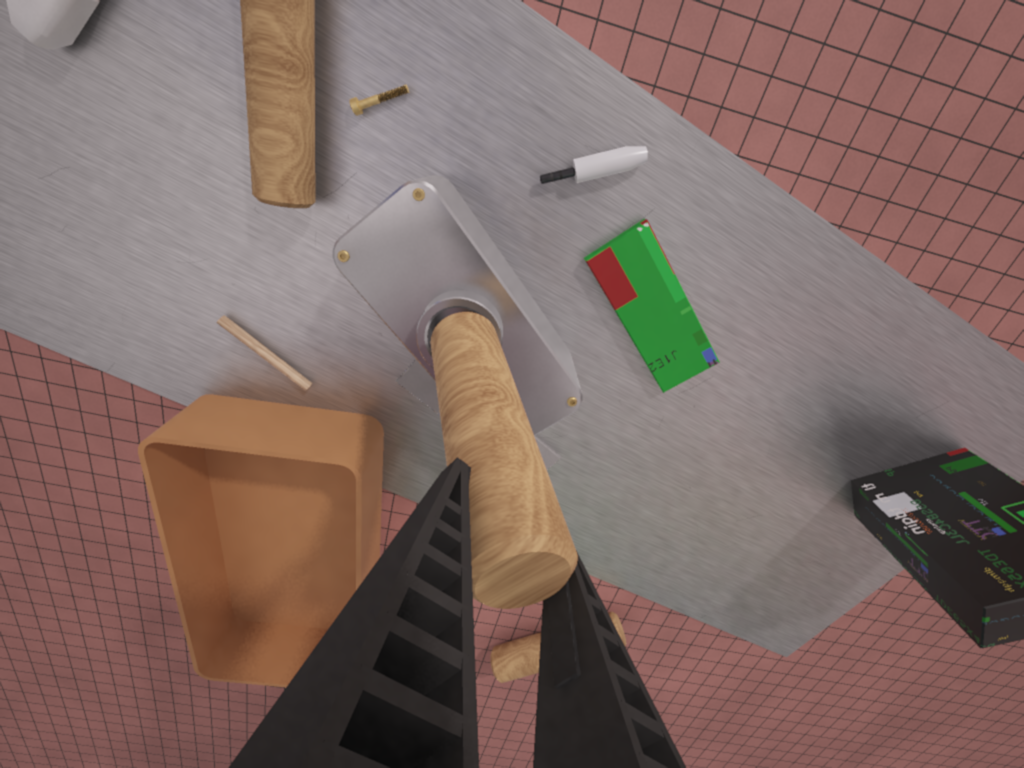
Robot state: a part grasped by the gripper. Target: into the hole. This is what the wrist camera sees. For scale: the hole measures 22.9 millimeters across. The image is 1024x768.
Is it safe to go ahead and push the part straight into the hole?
No. Swing the part's rear end 15° left and 6° closer to the camera, pivoting on its tip. Move the part 1.3 mm left and 3.4 mm farther from the camera. Then guide it straight in.
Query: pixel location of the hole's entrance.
(459, 339)
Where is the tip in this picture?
(463, 338)
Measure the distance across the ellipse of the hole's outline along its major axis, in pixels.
65 px
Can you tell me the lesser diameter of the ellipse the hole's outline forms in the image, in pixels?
60 px
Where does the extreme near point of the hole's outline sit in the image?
(467, 309)
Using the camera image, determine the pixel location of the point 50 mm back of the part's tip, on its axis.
(488, 439)
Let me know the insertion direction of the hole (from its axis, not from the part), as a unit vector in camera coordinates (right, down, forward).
[0.00, -0.45, 0.89]
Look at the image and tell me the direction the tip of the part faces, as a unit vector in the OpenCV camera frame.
[-0.21, -0.58, 0.79]
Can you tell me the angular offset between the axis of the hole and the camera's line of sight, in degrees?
22°
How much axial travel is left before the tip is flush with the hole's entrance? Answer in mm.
6.8 mm
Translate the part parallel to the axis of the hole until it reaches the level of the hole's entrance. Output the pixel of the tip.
(465, 331)
